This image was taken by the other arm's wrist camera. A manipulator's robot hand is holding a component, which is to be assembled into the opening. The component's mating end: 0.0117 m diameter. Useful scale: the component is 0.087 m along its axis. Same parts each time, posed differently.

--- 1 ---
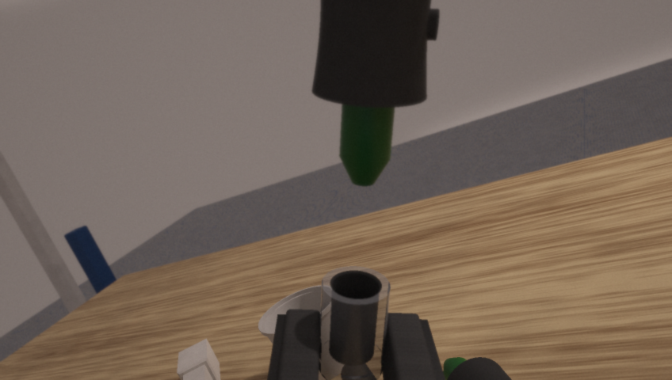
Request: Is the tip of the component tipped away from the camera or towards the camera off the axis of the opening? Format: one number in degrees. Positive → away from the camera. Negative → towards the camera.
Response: 0

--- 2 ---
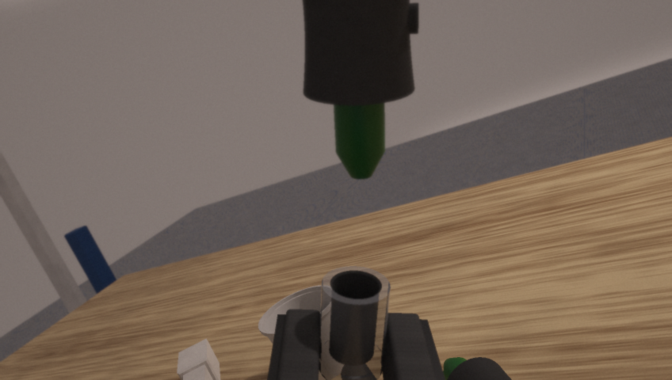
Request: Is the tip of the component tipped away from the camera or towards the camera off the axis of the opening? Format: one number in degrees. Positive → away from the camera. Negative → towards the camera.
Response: 2

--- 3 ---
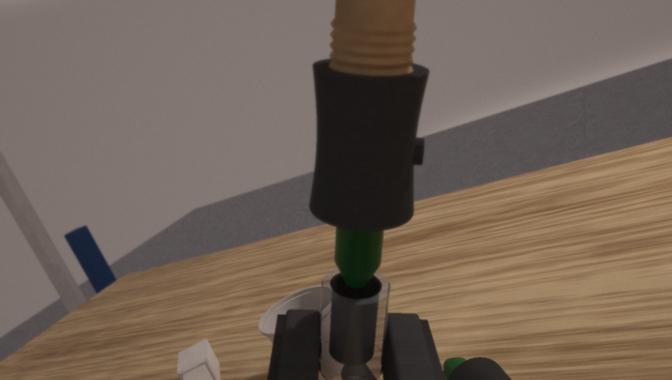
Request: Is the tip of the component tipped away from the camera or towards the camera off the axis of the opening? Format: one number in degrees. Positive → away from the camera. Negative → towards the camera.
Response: 0

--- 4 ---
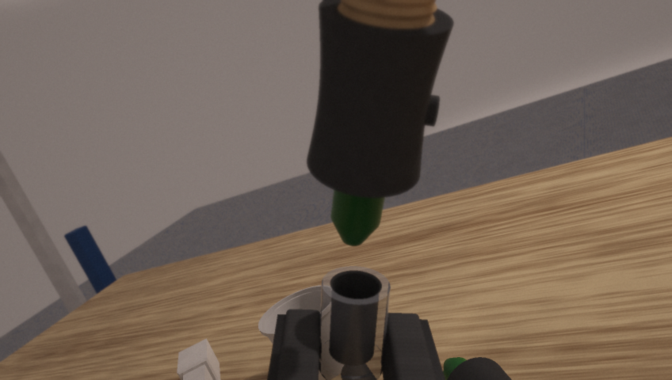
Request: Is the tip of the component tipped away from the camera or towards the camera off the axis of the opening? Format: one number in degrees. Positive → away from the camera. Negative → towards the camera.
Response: 11

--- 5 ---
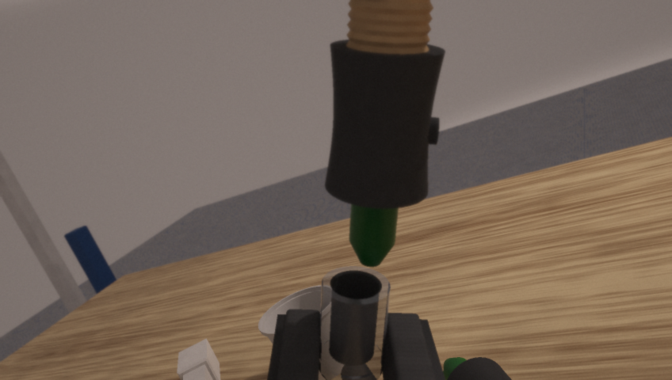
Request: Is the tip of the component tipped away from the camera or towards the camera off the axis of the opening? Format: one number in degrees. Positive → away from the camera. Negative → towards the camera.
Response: 0

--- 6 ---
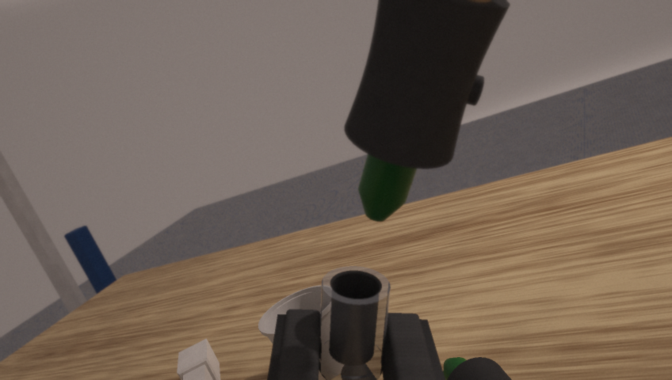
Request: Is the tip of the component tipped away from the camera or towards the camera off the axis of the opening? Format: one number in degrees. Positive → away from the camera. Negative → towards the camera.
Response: 8

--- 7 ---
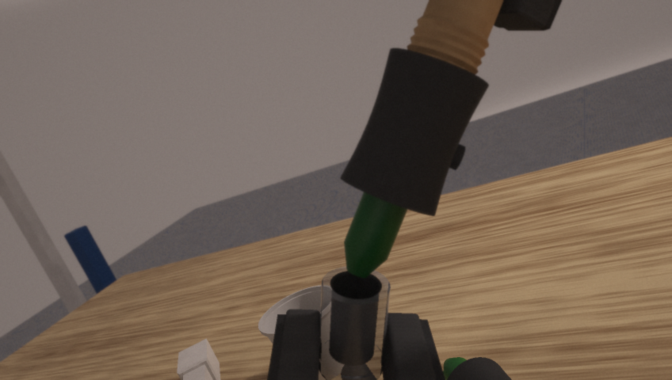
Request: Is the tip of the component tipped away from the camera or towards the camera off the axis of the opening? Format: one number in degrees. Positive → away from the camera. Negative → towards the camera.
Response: -17

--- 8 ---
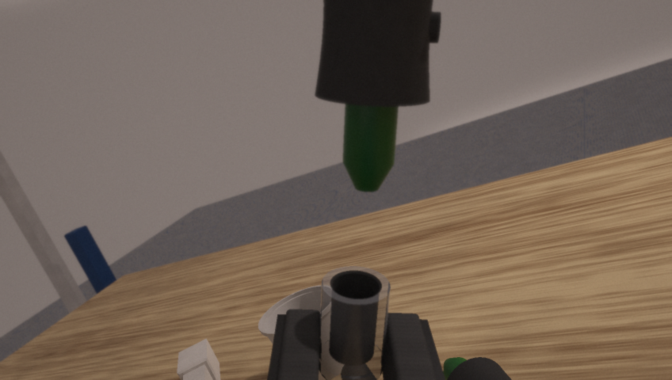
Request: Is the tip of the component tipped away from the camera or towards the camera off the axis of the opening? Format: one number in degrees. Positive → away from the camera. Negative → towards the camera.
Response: -5
